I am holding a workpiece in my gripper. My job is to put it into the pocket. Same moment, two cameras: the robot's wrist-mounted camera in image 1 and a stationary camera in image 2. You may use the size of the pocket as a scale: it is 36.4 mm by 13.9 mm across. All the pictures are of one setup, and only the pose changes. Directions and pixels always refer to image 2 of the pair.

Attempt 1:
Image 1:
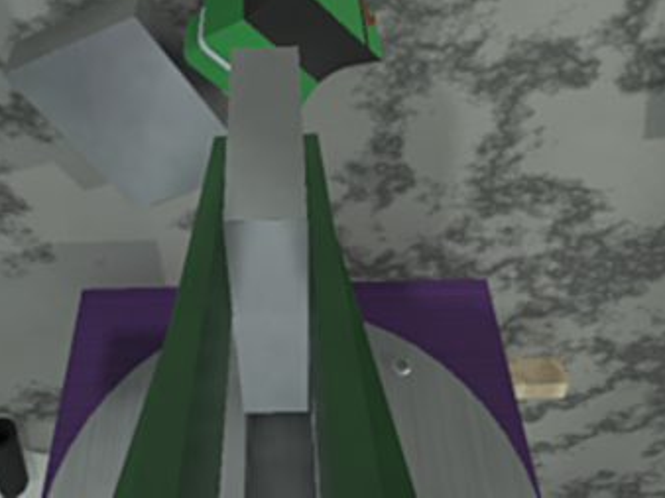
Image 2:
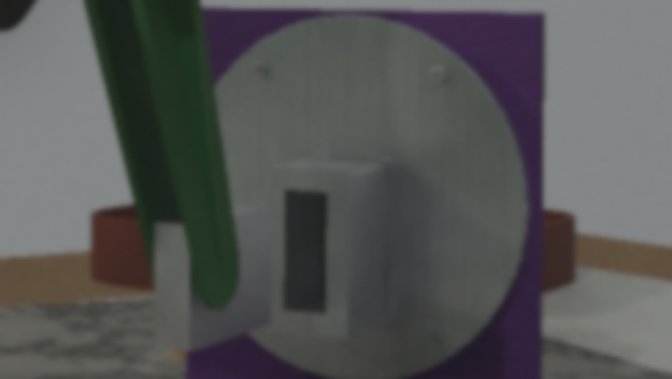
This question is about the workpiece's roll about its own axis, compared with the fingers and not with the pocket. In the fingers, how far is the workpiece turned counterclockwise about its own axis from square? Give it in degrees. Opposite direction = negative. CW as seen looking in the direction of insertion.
0
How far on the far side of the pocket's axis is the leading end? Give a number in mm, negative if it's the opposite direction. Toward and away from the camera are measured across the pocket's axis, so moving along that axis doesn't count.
0.0
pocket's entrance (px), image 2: [305, 251]
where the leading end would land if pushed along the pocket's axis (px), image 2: [305, 251]
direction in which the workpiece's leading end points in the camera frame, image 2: [0.52, 0.01, 0.85]

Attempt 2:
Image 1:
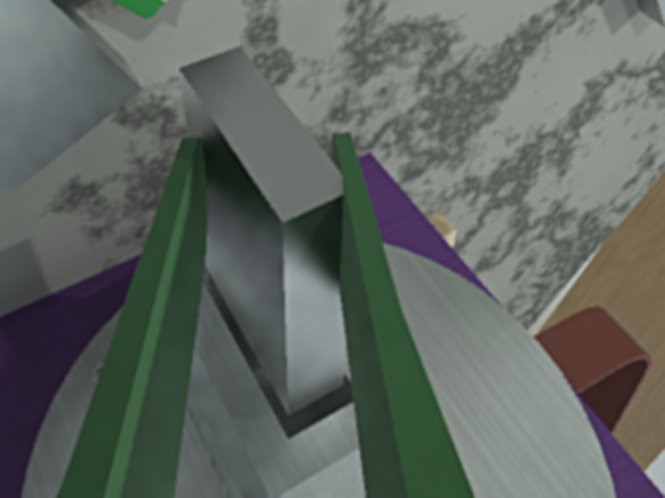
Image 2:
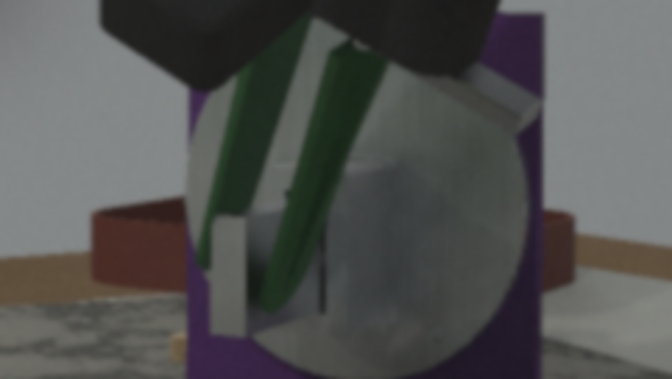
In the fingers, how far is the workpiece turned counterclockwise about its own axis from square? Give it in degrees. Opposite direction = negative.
28
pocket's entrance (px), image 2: [305, 251]
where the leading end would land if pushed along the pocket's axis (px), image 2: [305, 254]
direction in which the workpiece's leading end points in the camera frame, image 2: [0.53, 0.01, 0.85]

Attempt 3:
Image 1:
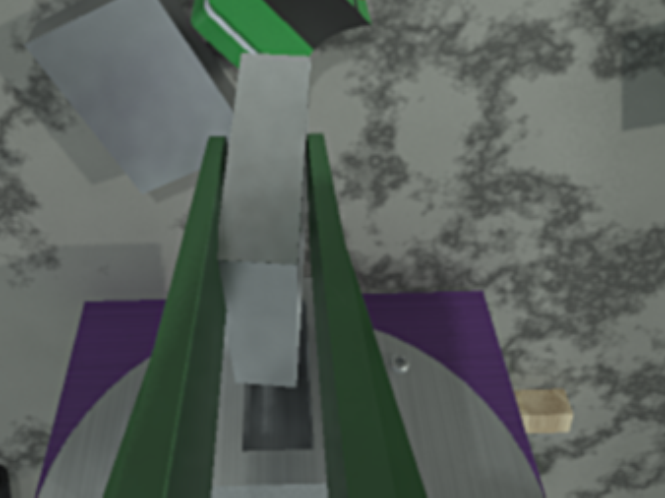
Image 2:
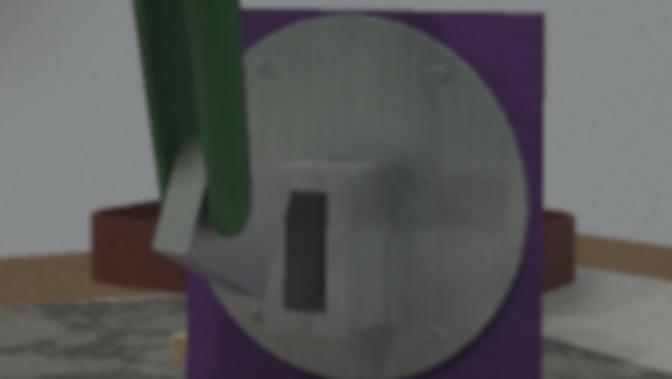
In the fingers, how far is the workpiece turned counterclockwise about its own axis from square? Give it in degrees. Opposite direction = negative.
-6
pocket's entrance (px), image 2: [305, 251]
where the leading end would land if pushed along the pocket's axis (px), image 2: [305, 229]
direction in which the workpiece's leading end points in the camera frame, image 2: [0.49, 0.36, 0.79]

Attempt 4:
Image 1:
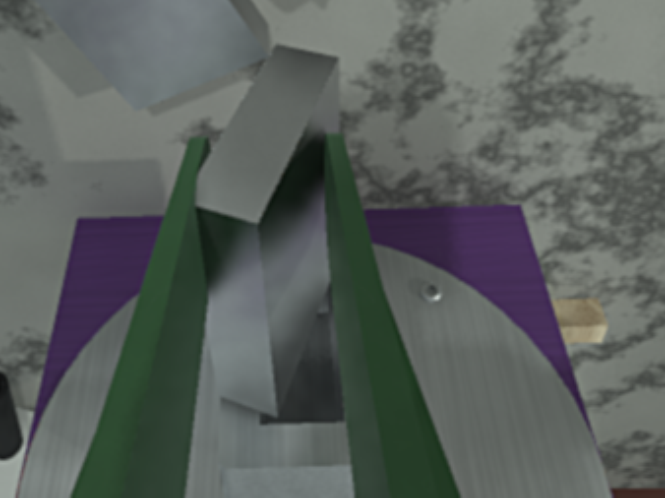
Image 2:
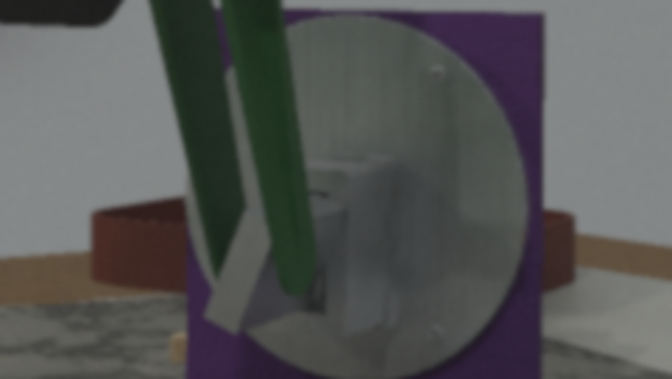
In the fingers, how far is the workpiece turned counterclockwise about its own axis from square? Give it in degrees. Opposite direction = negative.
-22
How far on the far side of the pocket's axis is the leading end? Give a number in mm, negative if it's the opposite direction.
-2.7
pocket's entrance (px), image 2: [305, 251]
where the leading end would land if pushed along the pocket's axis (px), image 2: [313, 250]
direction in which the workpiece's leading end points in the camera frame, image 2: [0.51, 0.00, 0.86]

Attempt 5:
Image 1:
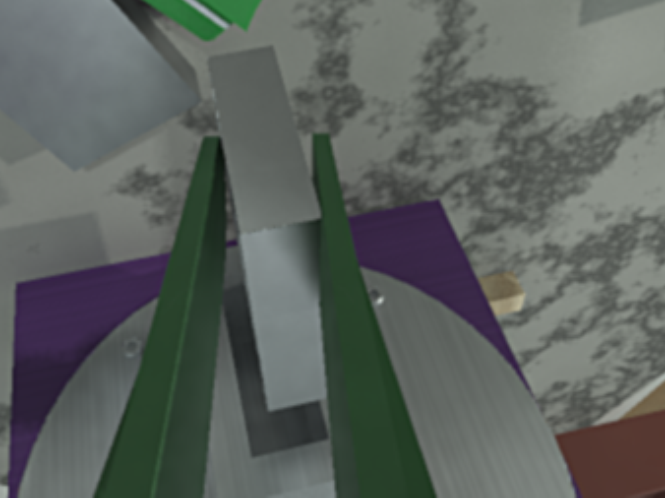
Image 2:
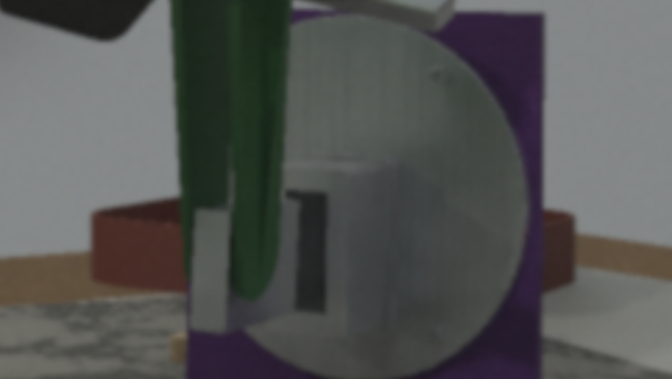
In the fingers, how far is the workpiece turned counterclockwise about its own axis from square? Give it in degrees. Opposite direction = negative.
10
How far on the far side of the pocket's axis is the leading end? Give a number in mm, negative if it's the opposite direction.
2.3
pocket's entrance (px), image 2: [305, 251]
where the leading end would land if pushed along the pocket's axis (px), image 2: [297, 250]
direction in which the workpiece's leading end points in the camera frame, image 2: [0.48, 0.04, 0.87]
